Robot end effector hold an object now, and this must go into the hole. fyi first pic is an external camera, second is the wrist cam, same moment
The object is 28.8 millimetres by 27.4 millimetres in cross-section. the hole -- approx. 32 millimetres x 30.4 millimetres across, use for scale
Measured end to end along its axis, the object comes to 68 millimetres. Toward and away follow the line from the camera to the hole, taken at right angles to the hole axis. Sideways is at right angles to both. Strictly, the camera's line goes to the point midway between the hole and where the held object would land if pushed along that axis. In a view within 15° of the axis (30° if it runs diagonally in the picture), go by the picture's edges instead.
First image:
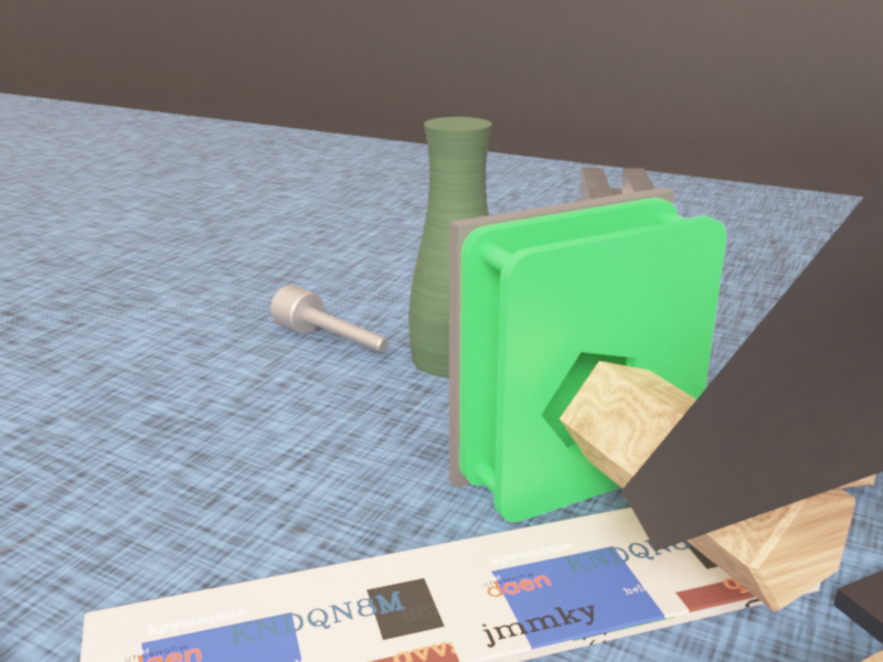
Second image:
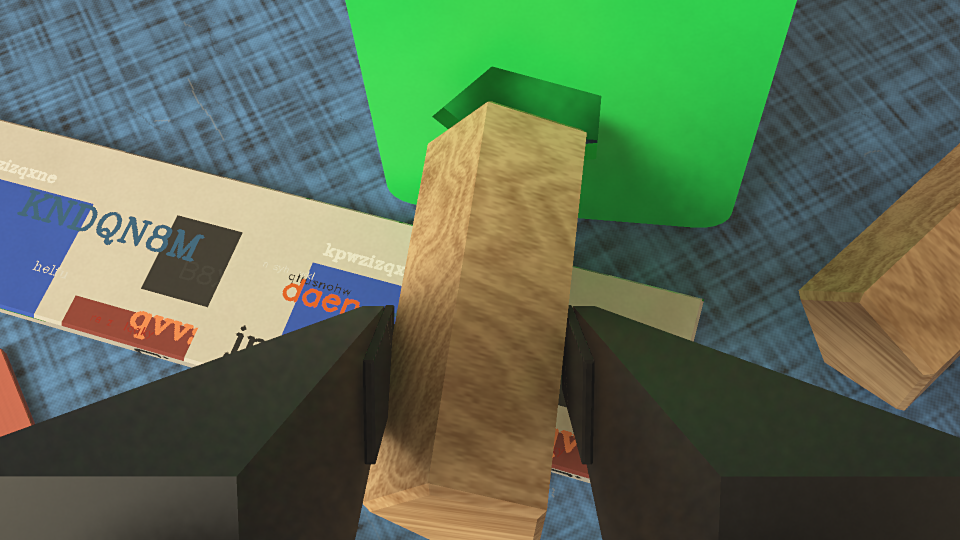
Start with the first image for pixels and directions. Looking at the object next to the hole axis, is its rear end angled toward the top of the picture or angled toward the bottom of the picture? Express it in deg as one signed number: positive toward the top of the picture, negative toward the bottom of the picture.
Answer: 0
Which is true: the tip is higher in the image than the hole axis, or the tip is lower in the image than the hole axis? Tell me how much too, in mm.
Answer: higher, 0.7 mm
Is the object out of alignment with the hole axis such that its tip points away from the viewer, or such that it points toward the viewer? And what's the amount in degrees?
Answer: away, 1°
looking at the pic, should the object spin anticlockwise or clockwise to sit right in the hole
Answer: anticlockwise
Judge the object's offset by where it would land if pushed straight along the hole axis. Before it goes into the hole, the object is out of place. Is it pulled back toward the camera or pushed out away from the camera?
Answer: Pulled back
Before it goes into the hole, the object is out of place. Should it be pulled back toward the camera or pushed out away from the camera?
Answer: Pushed out
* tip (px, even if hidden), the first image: (605, 406)
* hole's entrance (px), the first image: (592, 400)
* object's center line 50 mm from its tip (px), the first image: (743, 505)
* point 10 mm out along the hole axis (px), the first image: (615, 417)
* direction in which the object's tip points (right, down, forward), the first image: [-0.45, -0.36, 0.82]
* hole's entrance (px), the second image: (523, 123)
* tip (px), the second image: (513, 148)
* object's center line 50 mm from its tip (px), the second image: (476, 411)
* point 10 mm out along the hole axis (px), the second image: (517, 169)
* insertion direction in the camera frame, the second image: [0.12, -0.88, 0.45]
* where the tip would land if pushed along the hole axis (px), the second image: (517, 117)
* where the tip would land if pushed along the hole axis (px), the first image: (590, 395)
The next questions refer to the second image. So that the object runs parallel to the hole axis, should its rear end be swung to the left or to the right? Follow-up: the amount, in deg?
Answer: right, 1°
